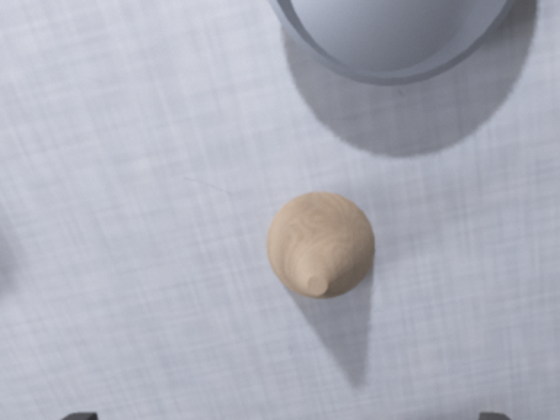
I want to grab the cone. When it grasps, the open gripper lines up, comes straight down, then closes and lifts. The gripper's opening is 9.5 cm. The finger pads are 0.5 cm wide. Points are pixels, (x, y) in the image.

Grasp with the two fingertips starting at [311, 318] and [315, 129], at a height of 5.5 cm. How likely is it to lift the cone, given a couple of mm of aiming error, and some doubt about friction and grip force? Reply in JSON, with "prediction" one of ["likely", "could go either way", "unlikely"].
{"prediction": "could go either way"}
